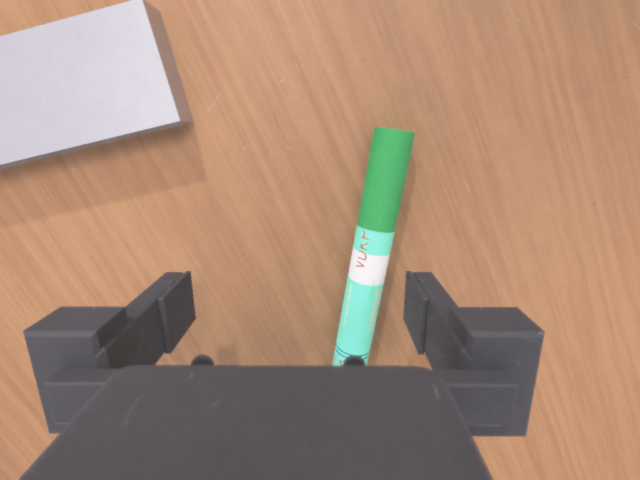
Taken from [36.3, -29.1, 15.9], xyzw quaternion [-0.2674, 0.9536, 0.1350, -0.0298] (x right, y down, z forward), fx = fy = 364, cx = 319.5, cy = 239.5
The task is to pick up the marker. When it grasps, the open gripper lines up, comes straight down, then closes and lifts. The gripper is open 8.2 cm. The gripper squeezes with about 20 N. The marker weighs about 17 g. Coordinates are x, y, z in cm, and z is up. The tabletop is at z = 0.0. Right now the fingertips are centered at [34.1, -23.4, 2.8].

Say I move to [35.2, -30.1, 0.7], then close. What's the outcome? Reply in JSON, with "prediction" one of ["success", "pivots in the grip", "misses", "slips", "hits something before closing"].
{"prediction": "success"}

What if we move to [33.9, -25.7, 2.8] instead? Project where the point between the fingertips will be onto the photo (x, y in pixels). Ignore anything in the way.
[333, 250]

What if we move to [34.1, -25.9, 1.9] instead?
[331, 237]
